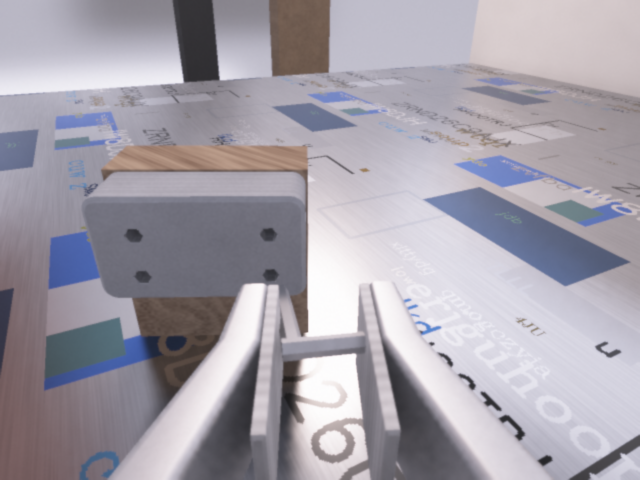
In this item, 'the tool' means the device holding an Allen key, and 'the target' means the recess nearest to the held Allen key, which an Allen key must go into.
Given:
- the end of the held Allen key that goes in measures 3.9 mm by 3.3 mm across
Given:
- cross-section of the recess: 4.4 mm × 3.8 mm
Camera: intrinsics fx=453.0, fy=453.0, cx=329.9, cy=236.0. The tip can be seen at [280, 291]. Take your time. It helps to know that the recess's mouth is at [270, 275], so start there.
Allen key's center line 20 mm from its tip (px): [286, 318]
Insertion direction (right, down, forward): [-0.05, -0.49, 0.87]
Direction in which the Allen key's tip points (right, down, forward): [-0.17, -0.16, 0.97]
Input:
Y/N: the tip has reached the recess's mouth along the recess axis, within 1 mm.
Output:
No
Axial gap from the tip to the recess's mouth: 7.5 mm
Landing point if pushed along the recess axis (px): [281, 274]
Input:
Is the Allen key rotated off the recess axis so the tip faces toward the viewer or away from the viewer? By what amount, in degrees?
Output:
20° away
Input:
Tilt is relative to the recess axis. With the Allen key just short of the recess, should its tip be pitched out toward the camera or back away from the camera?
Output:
Out toward the camera
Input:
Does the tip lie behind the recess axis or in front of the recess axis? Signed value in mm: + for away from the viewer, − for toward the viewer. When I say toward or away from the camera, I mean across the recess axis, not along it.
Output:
-0.8
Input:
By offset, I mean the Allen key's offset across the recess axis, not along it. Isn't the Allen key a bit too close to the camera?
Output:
Yes
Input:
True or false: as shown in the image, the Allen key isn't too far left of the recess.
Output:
True
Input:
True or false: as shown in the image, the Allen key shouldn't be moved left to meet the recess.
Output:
False
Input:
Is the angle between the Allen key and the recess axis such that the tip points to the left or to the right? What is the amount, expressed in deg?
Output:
4° left
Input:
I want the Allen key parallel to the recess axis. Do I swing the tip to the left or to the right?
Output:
Right
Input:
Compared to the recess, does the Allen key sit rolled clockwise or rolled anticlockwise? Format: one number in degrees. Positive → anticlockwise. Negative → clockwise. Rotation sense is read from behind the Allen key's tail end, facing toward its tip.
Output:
1
